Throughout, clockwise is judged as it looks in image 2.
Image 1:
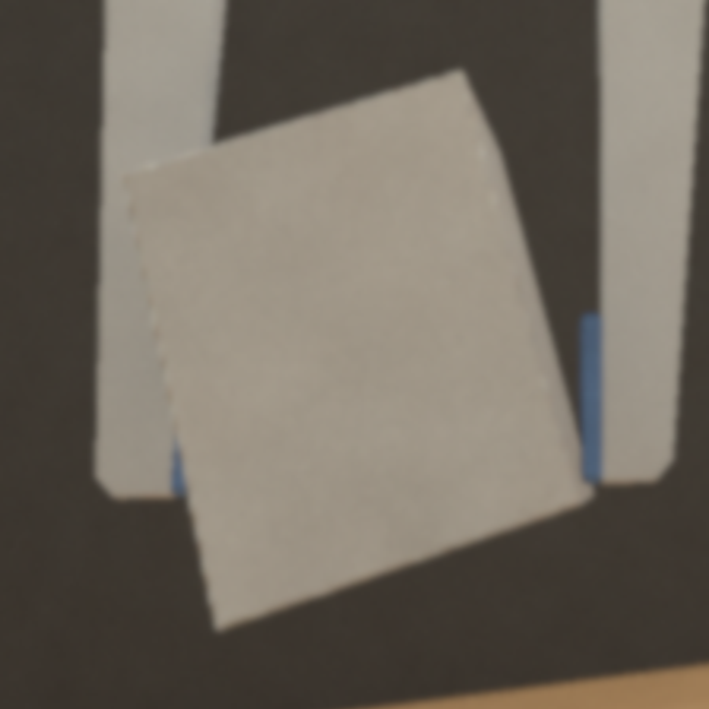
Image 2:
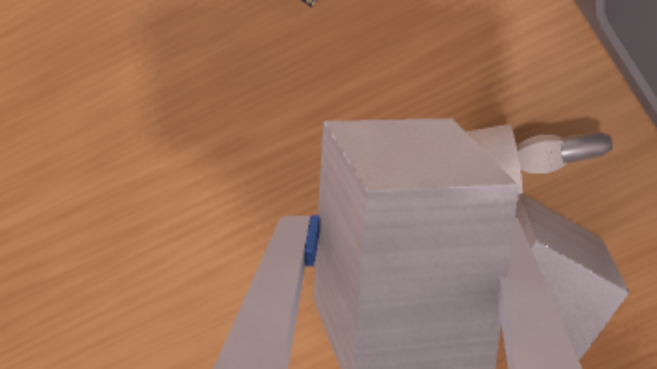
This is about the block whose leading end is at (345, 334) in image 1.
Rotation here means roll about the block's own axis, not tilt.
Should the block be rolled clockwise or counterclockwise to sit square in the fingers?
clockwise
